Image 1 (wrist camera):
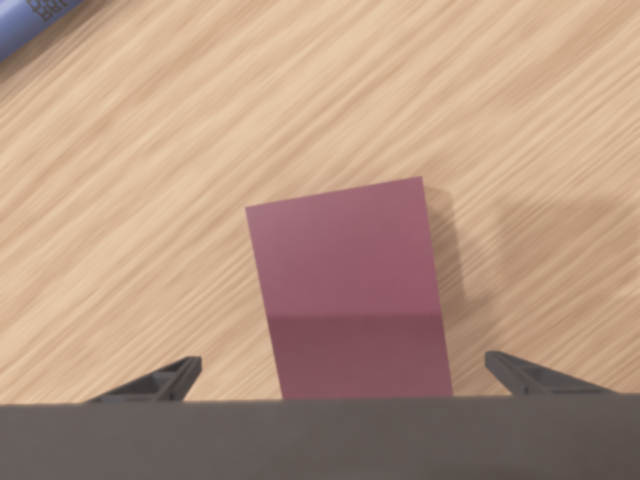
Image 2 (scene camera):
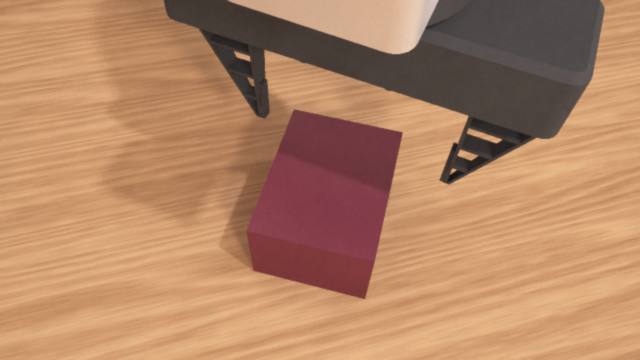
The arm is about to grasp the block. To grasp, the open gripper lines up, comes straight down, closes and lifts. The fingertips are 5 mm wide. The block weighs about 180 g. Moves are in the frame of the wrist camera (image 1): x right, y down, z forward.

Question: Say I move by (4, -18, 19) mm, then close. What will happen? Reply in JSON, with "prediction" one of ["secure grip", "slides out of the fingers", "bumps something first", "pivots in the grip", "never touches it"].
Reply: {"prediction": "secure grip"}

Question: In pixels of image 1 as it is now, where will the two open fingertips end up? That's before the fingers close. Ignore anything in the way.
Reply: (229, 298) and (473, 294)

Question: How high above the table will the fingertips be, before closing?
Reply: 30 mm

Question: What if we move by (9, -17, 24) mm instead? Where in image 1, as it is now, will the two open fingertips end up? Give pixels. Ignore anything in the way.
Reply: (244, 298) and (481, 295)
